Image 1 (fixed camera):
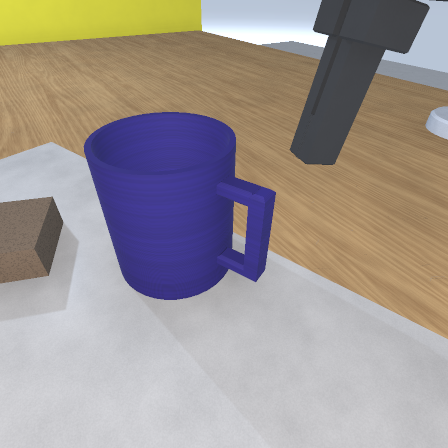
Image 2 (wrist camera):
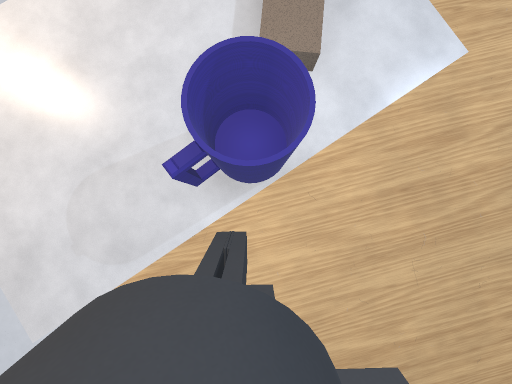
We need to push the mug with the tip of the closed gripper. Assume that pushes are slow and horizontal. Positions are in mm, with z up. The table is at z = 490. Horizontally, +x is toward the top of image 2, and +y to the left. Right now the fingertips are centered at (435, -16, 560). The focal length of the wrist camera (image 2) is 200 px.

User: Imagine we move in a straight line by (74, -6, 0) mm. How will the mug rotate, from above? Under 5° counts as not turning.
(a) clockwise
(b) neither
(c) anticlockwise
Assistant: b

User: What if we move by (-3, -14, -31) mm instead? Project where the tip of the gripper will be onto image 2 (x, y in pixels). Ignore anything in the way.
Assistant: (252, 242)

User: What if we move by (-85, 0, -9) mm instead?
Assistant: (232, 366)

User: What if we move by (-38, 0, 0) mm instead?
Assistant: (232, 305)

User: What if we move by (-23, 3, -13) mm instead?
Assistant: (229, 275)

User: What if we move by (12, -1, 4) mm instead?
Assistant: (234, 230)

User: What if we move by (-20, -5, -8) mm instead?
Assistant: (241, 272)

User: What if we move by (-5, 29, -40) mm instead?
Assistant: (204, 243)

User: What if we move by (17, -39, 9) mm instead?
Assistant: (291, 223)
